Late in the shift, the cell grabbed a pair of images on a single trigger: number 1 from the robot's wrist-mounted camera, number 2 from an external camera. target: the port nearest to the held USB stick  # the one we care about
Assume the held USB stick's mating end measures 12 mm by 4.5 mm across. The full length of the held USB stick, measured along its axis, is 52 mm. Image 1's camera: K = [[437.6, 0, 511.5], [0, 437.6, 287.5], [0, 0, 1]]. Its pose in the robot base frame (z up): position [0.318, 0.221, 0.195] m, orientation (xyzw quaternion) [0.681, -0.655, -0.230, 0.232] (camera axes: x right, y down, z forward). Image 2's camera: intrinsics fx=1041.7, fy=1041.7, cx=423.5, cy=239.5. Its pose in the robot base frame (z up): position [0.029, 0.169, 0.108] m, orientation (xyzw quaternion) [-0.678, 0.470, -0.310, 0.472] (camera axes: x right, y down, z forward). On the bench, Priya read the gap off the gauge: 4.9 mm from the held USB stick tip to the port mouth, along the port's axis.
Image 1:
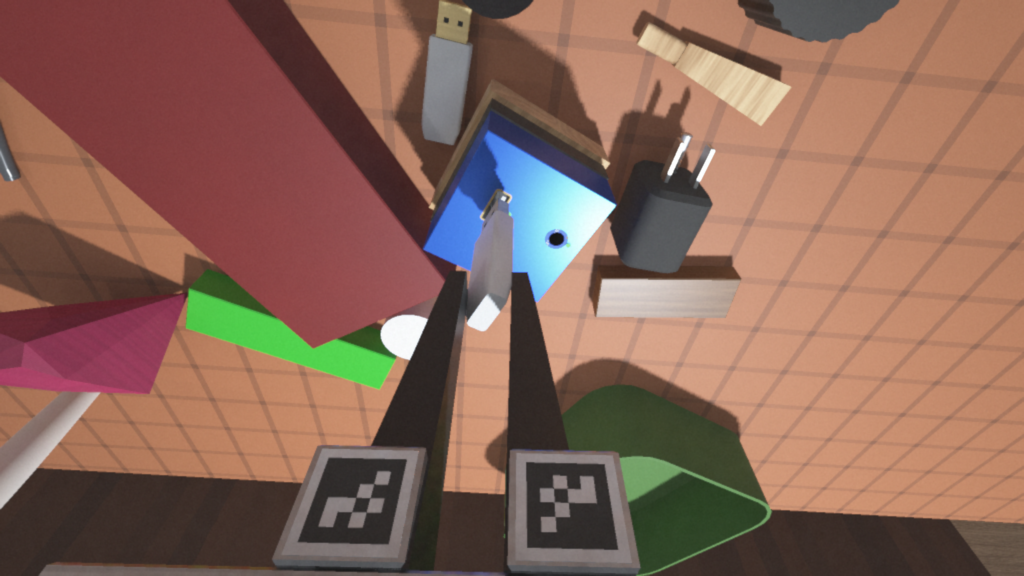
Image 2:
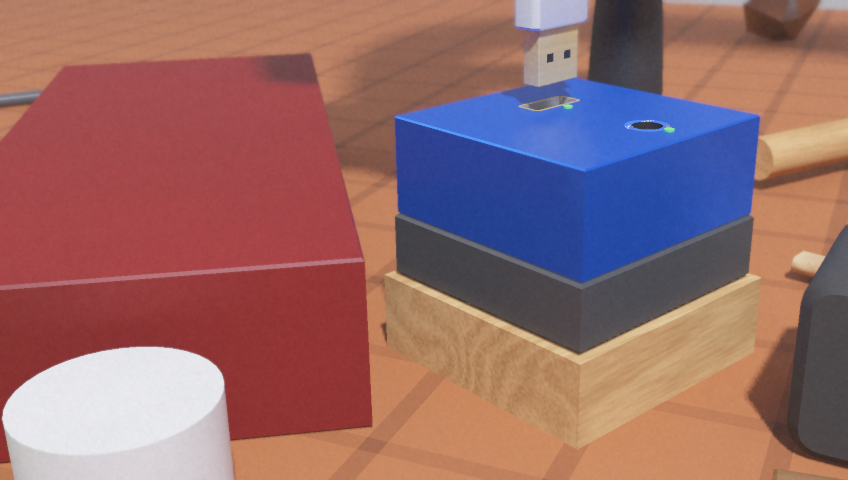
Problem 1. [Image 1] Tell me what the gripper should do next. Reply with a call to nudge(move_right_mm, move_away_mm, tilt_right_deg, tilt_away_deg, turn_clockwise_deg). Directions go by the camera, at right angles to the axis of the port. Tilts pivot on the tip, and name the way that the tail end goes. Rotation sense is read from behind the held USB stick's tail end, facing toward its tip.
nudge(-0.1, 0.1, 0, -1, 0)

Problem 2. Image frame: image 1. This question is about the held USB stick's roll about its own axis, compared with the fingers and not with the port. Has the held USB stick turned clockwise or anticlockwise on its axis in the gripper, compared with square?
Clockwise
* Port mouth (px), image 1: (495, 207)
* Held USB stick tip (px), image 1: (495, 213)
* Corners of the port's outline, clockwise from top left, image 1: (498, 190), (510, 196), (493, 223), (481, 217)
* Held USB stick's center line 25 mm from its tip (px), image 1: (492, 254)
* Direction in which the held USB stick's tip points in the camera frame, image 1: [0.02, -0.63, 0.78]
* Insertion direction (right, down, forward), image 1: [0.01, -0.62, 0.79]
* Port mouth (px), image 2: (549, 103)
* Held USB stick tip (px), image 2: (550, 81)
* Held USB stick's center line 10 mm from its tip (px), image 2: (551, 34)
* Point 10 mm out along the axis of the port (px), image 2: (550, 57)
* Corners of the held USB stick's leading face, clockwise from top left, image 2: (523, 84), (561, 74), (577, 77), (538, 87)
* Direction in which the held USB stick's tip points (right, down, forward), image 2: [0.03, 0.93, 0.37]
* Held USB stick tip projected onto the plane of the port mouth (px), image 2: (550, 103)
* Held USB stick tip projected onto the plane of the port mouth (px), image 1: (496, 207)

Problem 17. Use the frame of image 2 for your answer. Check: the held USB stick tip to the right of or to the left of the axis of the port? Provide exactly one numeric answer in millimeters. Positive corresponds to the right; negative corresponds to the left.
0
